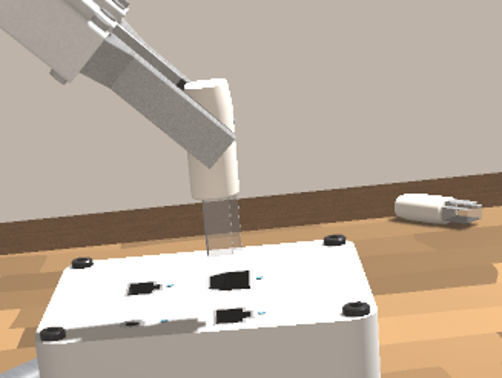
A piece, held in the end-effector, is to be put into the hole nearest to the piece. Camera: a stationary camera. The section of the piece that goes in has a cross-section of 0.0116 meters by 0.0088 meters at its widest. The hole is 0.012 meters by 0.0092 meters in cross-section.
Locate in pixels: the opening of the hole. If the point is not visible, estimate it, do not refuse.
(229, 316)
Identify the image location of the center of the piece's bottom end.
(220, 250)
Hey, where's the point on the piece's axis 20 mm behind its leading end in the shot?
(213, 174)
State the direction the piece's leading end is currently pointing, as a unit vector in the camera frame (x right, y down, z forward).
[0.12, 0.93, 0.34]
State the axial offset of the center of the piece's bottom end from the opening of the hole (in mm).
18.0
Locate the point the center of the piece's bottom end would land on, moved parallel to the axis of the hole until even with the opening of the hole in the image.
(226, 316)
